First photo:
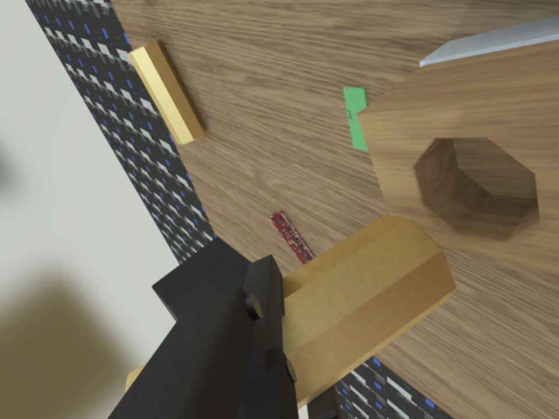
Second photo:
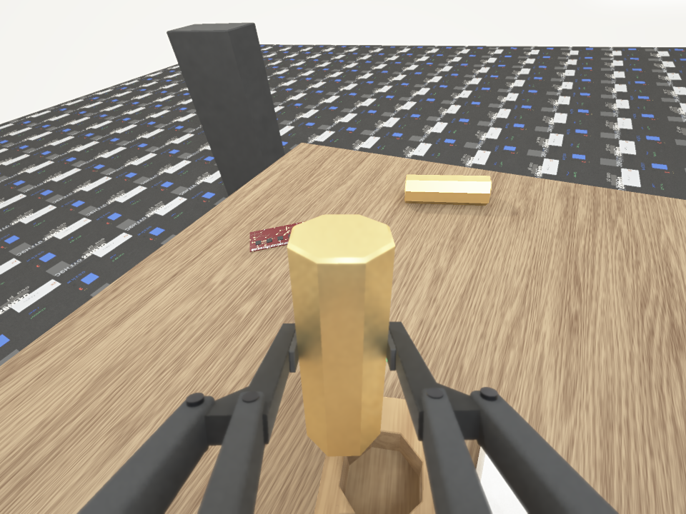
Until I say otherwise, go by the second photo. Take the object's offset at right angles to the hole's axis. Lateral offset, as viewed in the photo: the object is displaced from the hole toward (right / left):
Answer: Left
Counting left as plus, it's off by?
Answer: 14.5 mm
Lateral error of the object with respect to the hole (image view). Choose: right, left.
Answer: Left
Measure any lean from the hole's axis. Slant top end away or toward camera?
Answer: toward
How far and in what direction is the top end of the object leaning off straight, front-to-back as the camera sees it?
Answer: 11° away from the camera
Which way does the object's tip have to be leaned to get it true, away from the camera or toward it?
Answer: Away
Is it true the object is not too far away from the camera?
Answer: No
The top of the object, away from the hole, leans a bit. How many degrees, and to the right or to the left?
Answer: 7° to the right
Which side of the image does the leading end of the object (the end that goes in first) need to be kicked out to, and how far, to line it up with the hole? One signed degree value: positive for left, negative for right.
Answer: -7°
